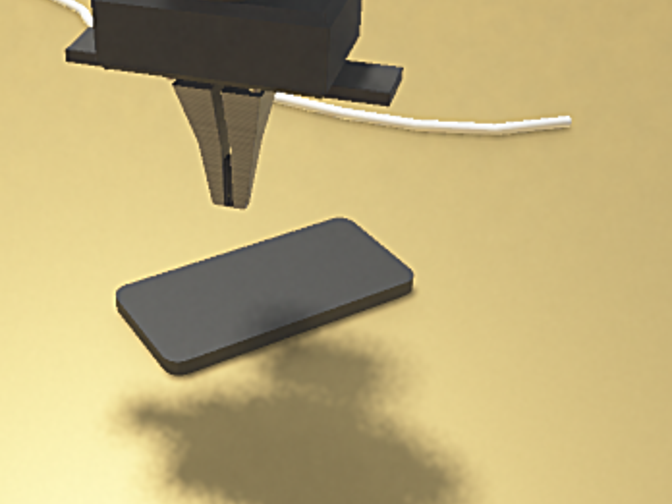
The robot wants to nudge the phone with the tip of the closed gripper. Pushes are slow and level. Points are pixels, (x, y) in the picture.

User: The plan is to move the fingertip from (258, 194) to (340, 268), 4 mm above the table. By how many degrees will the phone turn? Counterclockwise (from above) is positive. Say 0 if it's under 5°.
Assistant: -26
